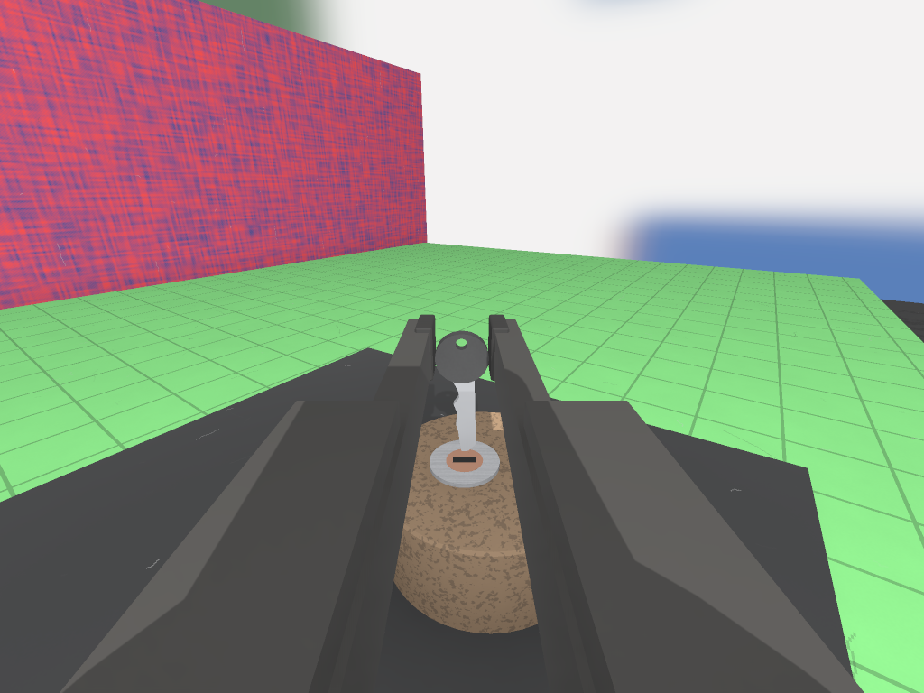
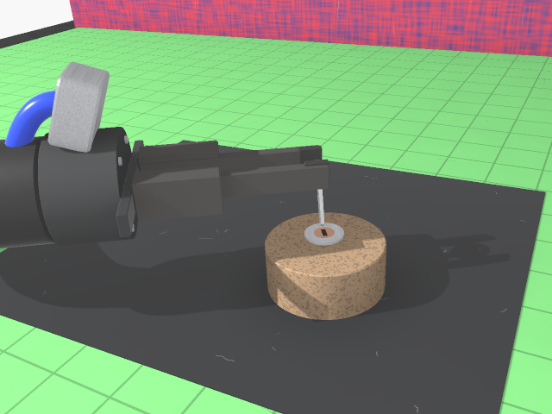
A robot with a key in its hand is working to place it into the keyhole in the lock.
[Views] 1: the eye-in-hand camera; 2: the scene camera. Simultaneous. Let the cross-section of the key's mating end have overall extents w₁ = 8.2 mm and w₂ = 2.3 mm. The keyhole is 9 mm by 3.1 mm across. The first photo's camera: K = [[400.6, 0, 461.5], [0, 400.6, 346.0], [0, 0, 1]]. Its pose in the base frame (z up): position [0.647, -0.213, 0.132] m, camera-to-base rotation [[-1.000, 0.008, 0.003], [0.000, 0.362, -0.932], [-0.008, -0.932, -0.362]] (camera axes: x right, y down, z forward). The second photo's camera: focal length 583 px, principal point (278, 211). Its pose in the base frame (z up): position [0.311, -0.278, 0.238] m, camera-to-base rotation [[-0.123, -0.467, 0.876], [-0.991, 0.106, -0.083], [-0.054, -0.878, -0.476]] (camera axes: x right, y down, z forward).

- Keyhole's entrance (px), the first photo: (464, 460)
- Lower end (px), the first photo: (464, 449)
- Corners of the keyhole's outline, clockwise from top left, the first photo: (452, 457), (476, 457), (476, 462), (452, 462)
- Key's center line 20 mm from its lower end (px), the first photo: (463, 403)
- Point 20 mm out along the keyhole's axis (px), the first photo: (464, 414)
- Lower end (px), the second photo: (321, 225)
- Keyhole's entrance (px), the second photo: (324, 232)
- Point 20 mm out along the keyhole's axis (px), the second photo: (323, 206)
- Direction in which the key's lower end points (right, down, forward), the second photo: [0.09, 0.88, 0.46]
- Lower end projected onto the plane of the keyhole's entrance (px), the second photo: (322, 232)
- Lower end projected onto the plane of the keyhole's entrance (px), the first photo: (464, 462)

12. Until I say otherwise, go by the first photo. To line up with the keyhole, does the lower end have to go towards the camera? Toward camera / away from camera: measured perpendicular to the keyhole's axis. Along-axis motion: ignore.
No
